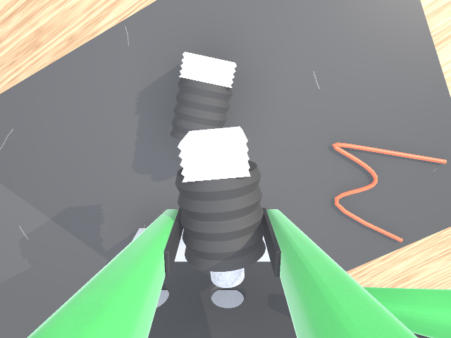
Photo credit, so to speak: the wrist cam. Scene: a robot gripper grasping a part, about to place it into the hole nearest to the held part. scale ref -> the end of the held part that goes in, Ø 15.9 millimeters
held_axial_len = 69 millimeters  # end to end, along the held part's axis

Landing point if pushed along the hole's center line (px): (227, 297)
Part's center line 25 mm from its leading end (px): (223, 229)
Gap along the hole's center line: 1.09 cm
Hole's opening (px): (227, 294)
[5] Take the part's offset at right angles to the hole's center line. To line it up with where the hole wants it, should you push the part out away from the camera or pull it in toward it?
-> Push out
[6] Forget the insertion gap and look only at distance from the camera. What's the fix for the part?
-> Move it away from the camera.
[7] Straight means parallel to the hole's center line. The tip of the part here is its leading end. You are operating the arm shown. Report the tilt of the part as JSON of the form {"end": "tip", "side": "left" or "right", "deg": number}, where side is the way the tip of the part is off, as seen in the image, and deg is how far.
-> {"end": "tip", "side": "right", "deg": 5}
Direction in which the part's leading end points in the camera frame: [0.09, 0.97, 0.24]
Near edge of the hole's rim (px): (227, 306)
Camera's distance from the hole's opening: 16.1 cm
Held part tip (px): (227, 277)
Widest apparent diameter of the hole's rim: 33 px
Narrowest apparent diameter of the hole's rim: 22 px
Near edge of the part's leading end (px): (227, 288)
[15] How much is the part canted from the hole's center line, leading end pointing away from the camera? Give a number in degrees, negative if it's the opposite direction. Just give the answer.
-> -1
